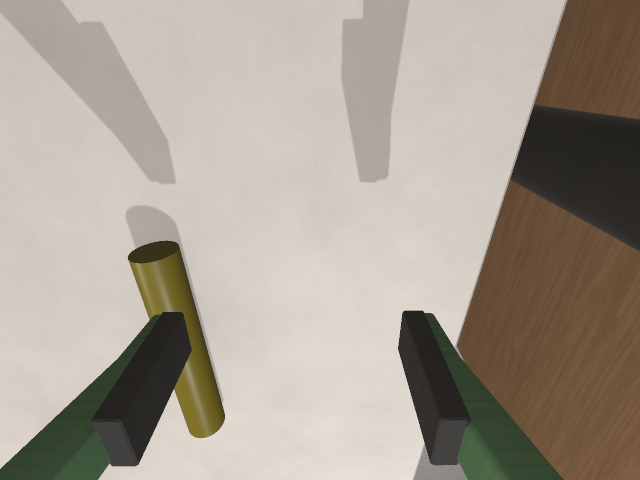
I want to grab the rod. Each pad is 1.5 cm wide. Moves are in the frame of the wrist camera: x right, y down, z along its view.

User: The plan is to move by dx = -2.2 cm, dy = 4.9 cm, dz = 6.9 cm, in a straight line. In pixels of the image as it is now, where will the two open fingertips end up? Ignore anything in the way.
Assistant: (196, 385) and (330, 384)

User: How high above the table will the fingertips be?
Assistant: 1.4 cm

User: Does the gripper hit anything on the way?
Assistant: Yes

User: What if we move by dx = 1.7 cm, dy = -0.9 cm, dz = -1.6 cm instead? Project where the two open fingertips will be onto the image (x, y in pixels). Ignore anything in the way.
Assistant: (222, 317) and (466, 316)

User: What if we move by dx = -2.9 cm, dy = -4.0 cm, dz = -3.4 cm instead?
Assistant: (20, 209) and (317, 207)

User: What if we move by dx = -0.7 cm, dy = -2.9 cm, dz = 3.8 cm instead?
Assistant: (204, 248) and (364, 247)

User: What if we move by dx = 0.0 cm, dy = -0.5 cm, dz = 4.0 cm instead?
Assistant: (221, 298) and (379, 297)
